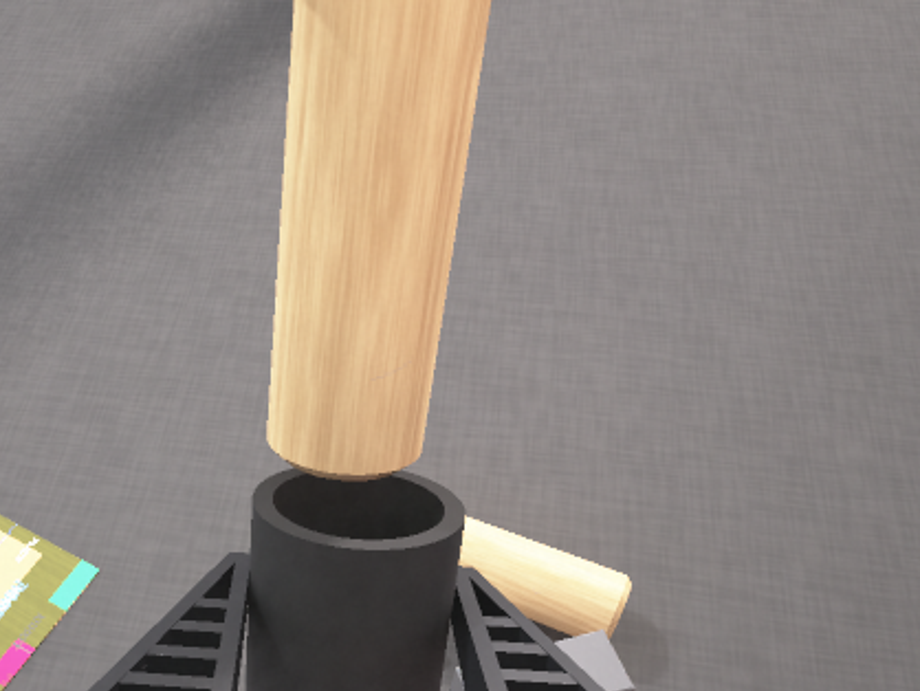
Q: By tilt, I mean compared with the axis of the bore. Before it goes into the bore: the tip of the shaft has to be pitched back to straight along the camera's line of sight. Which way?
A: Toward the lens
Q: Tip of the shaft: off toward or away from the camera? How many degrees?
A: Away, 4°
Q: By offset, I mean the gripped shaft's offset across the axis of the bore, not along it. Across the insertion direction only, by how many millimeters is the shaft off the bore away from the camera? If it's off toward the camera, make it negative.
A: +7.7 mm
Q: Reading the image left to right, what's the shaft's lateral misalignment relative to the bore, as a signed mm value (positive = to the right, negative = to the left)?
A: -3.0 mm
